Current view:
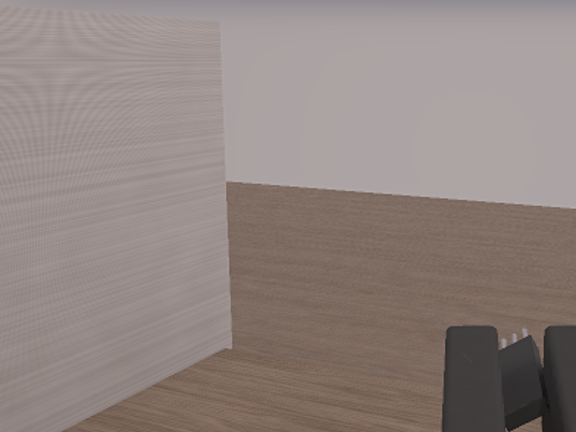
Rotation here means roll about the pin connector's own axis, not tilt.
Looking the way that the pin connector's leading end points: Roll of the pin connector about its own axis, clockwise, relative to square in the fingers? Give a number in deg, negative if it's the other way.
-28.5
